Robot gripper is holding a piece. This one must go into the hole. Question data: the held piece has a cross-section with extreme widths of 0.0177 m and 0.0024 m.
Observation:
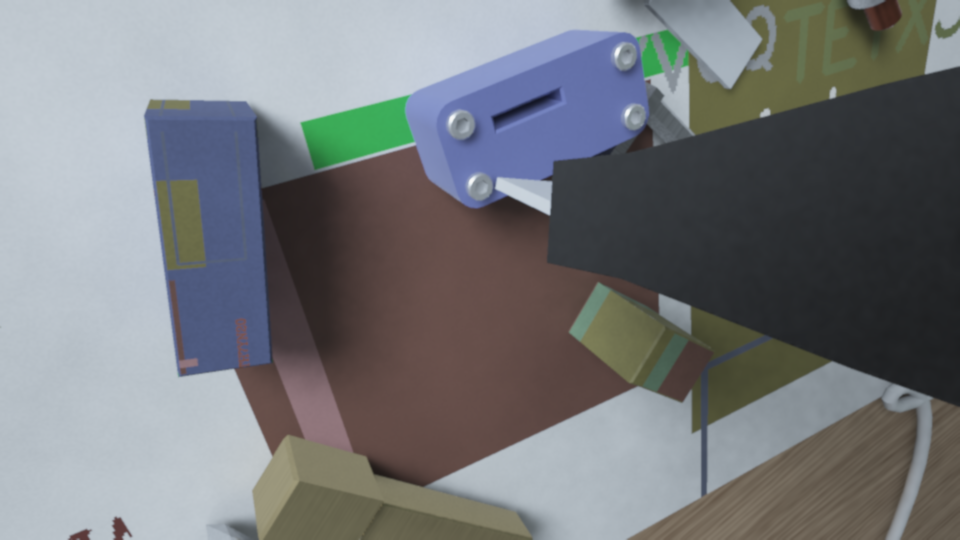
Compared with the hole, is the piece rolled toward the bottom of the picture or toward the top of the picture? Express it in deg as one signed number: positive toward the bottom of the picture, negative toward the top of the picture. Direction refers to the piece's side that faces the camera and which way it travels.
-28

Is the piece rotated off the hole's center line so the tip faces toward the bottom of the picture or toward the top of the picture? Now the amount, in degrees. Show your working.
Tip at (531, 185)
10 mm back along its center line: (558, 196)
If it were straight, that would be at (555, 197)
The difference has a component of 1.5 px toward the top of the picture
At about 5.05 px/mm, that's 1.5 / 5.05 = 0.3 mm
Its rear end leans asin(0.3 / 10) = 2° that way, so its tip points toward the bottom of the picture
=> Down, 2°

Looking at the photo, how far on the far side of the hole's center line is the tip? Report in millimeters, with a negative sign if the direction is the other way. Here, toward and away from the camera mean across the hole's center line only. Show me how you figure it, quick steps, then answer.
Tip at (531, 185), hole at (529, 109)
Gap along the axis ≈ 17.9 mm
Pushed straight in, it lands at (495, 167)
Its miss has a component of 10.9 px to the near side
Scale that way ≈ 3.69 px/mm
Offset = 10.9 / 3.69 = 3.0 mm
=> -3.0

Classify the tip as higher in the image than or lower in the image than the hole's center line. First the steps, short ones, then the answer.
Tip at (531, 185), hole at (529, 109)
Gap along the axis ≈ 17.9 mm
Pushed straight in, it lands at (495, 167)
Its miss has a component of 65.8 px toward the bottom of the picture
Scale that way ≈ 4.32 px/mm
Offset = 65.8 / 4.32 = 15.2 mm
=> Lower
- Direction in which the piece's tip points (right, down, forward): [-0.47, -0.34, 0.82]
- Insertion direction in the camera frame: [-0.42, -0.36, 0.84]
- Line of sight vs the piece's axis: 35°
